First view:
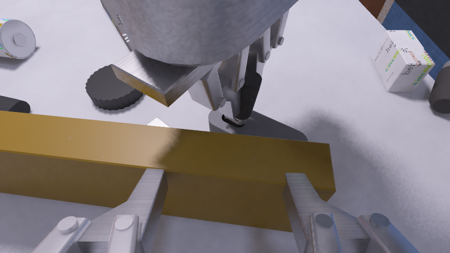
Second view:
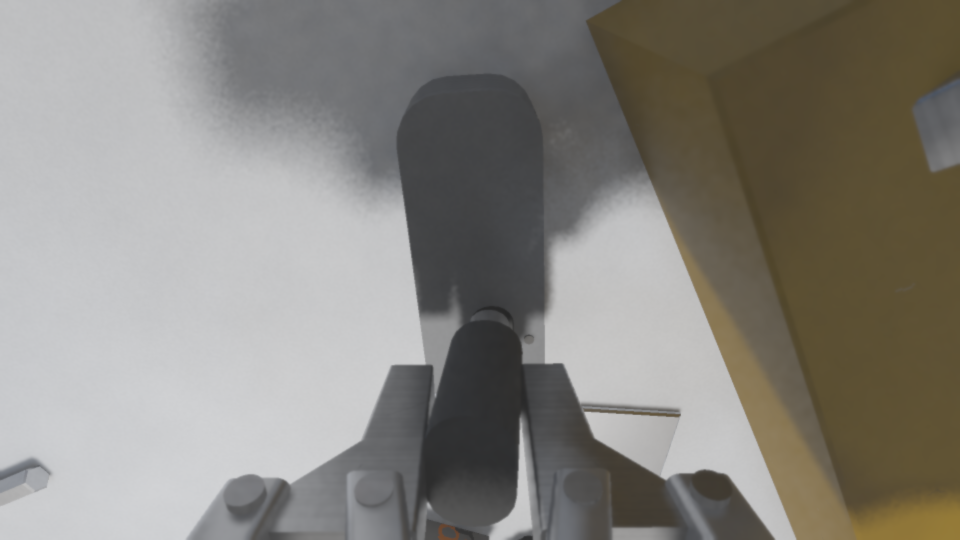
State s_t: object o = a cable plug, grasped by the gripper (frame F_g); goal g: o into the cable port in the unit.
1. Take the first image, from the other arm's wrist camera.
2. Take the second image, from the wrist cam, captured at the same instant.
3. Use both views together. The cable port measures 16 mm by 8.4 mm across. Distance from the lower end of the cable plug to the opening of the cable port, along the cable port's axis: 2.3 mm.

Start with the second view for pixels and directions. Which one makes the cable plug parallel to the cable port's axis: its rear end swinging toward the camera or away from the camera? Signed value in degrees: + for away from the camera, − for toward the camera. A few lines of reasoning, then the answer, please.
Tip at (489, 345)
30 mm back along its center line: (473, 451)
If it were straight, that would be at (494, 470)
The difference has a component of 17.5 px toward the camera
At about 5.07 px/mm, that's 17.5 / 5.07 = 3.5 mm
Its rear end leans asin(3.5 / 30) = 7° that way, so its tip points away from the camera
=> +7
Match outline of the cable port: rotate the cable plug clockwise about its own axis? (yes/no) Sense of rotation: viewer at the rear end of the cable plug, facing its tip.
No
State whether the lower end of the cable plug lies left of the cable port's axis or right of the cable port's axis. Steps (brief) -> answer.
Tip at (489, 345), cable port at (492, 340)
Gap along the axis ≈ 2.3 mm
Pushed straight in, it lands at (489, 338)
Its miss has a component of 3.8 px left
Scale that way ≈ 5.15 px/mm
Offset = 3.8 / 5.15 = 0.7 mm
=> Left
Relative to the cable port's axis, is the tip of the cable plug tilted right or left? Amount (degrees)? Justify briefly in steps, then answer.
Tip at (489, 345)
30 mm back along its center line: (473, 451)
If it were straight, that would be at (494, 470)
The difference has a component of 19.3 px left
At about 7.04 px/mm, that's 19.3 / 7.04 = 2.7 mm
Its rear end leans asin(2.7 / 30) = 5° that way, so its tip points right
=> Right, 5 deg
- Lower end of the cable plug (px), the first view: (234, 117)
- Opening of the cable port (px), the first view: (233, 119)
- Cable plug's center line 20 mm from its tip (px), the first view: (240, 94)
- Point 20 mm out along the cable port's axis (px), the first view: (233, 98)
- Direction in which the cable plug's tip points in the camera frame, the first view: [-0.13, 0.61, 0.78]
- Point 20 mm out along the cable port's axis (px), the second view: (496, 412)
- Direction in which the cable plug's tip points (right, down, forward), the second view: [0.09, -0.37, 0.92]
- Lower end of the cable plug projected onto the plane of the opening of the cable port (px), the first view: (234, 119)
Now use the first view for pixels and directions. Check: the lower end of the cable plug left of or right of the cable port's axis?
Right
